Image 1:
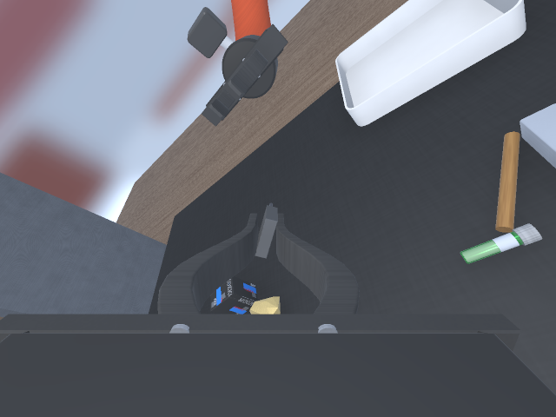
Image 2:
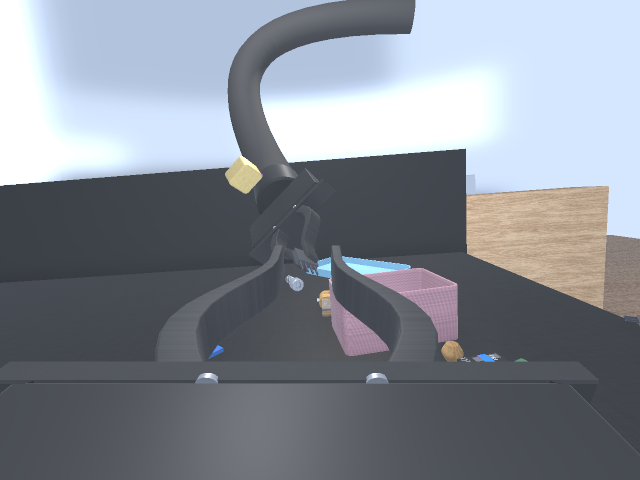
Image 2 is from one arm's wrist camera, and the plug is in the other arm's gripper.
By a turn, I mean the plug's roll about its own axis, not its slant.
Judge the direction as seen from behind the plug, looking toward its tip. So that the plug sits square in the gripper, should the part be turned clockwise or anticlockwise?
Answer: anticlockwise
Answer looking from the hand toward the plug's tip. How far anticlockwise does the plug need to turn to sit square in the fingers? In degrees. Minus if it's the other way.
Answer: 15.8
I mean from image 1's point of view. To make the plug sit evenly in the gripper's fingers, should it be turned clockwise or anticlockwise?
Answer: anticlockwise
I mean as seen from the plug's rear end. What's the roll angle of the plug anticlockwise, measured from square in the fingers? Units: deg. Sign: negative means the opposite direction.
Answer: -15.8
